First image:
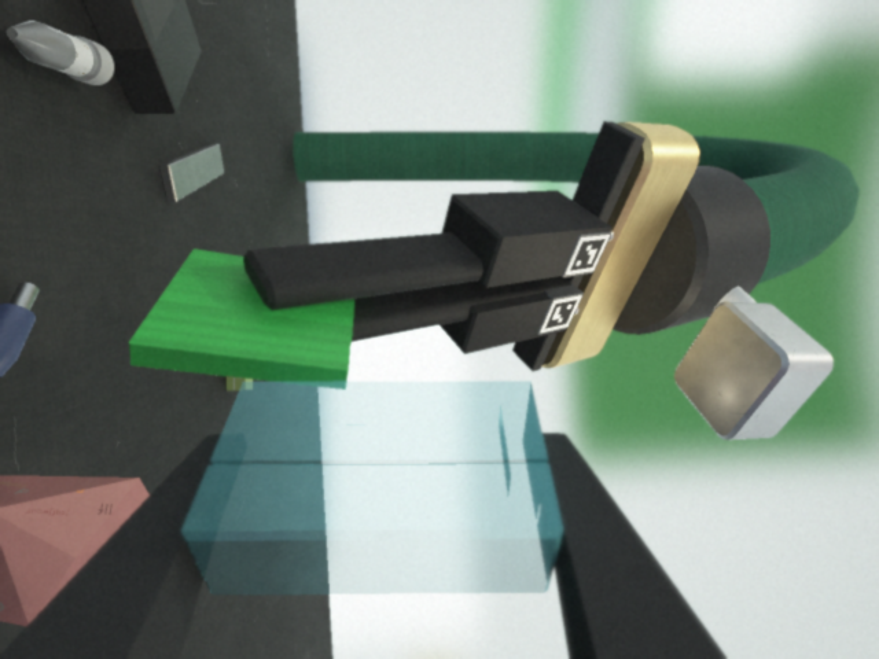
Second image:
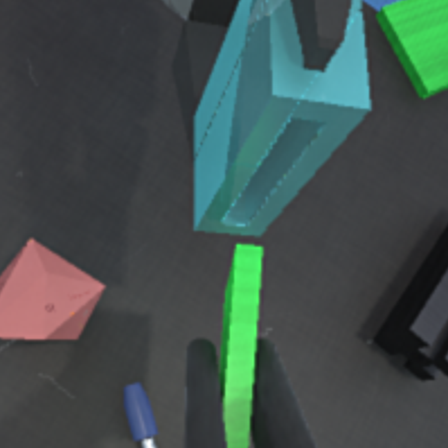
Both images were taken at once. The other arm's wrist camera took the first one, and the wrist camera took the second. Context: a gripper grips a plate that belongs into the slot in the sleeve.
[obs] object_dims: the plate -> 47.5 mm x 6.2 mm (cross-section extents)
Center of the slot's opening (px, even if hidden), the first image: (389, 413)
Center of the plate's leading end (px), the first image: (242, 367)
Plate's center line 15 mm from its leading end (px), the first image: (255, 332)
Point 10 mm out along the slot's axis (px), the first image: (392, 382)
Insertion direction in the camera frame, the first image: [0.01, 0.60, -0.80]
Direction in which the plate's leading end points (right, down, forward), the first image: [0.10, 0.54, -0.84]
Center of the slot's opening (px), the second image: (264, 182)
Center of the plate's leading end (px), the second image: (241, 271)
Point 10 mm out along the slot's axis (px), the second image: (266, 223)
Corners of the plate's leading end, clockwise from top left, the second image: (236, 244), (262, 246), (244, 292), (225, 290)
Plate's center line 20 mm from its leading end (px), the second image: (235, 342)
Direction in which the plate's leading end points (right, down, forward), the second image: [0.09, -0.98, 0.17]
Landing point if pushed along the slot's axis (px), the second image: (240, 240)
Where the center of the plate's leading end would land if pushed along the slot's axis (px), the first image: (230, 397)
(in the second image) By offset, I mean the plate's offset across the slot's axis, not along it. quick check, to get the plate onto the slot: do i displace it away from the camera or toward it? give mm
toward the camera, 33 mm
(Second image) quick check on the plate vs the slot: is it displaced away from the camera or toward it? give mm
away from the camera, 33 mm
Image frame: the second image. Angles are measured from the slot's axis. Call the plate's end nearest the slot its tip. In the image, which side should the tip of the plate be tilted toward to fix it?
Left
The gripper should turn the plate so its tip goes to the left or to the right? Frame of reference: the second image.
So the tip goes to the left.
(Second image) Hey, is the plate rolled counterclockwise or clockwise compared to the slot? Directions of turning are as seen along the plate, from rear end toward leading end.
Counterclockwise
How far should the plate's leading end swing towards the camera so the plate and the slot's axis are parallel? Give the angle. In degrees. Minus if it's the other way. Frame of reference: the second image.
-3
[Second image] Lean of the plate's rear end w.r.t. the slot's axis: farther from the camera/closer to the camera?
Farther
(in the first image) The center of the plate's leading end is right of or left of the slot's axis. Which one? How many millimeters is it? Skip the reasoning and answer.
34 mm left
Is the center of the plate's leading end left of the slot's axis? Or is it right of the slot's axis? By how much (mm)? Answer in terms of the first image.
34 mm left
